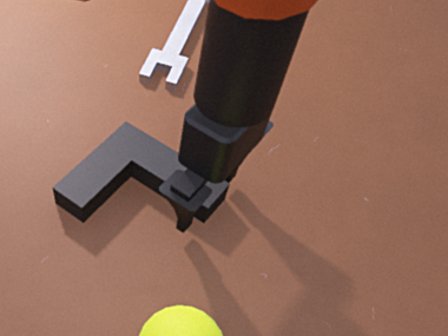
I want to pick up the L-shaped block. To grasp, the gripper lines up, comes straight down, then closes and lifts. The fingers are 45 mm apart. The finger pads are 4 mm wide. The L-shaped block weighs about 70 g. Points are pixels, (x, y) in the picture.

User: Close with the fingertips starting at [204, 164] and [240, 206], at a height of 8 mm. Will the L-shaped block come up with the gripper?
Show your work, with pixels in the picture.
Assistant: Way in: clear.
The fingers overlap it by 11 mm from their tips.
They only catch its edge, so the first finger pushes it aside.
Answer: No.
